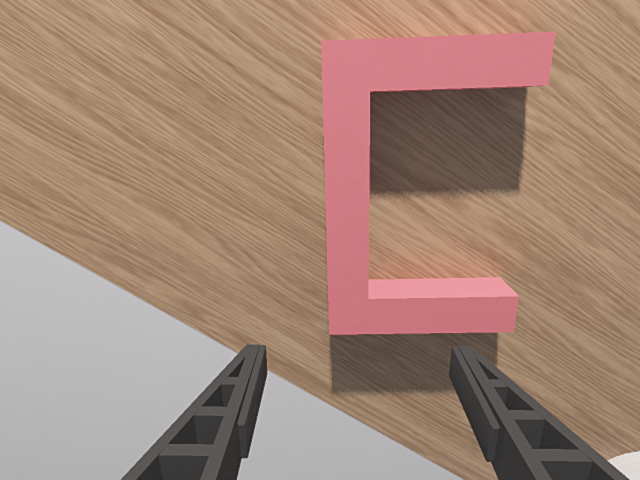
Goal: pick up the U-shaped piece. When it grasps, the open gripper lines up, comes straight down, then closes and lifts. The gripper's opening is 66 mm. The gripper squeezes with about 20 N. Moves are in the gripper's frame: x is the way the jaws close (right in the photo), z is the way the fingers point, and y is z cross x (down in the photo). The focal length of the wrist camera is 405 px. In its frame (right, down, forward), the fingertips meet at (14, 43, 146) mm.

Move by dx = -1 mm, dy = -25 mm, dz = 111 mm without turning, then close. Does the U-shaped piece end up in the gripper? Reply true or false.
true

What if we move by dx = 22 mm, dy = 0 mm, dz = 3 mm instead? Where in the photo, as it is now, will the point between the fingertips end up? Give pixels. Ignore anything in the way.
(416, 355)

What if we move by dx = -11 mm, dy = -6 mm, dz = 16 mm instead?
(326, 322)

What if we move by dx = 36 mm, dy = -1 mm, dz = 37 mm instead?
(433, 308)

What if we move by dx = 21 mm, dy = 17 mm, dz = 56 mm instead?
(391, 323)
